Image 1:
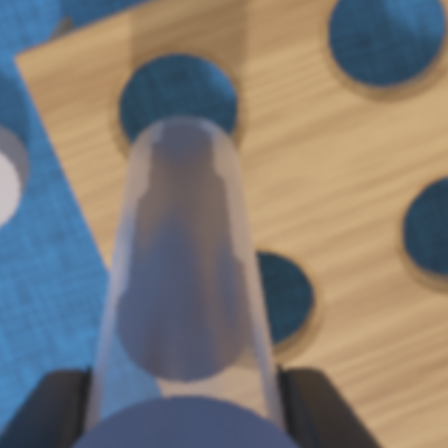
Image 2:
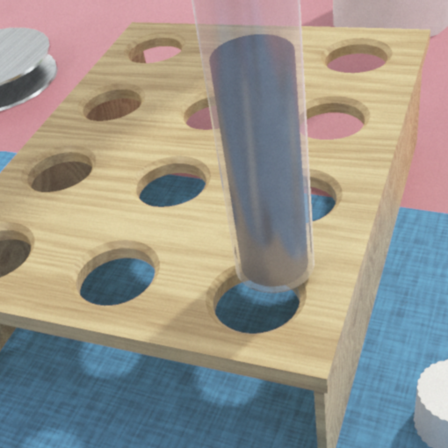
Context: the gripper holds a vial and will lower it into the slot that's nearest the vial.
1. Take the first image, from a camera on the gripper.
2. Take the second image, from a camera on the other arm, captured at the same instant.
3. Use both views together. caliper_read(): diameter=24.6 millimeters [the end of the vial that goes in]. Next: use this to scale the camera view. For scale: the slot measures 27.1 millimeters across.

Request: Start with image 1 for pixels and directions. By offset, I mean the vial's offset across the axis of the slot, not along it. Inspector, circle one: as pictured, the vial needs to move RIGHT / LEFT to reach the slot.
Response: Left

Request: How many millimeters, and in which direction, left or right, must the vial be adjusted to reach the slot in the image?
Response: 1.2 mm, left

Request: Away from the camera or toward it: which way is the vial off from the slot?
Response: away
